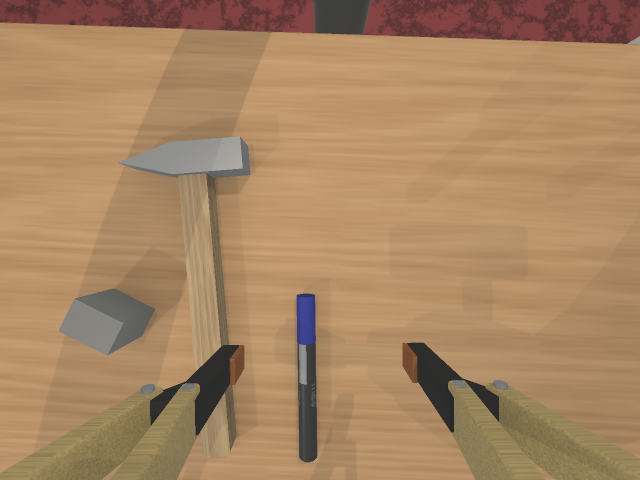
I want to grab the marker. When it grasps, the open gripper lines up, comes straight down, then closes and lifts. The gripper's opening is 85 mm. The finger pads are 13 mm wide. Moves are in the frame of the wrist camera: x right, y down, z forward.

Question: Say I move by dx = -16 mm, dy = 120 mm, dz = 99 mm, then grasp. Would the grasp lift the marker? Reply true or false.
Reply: true
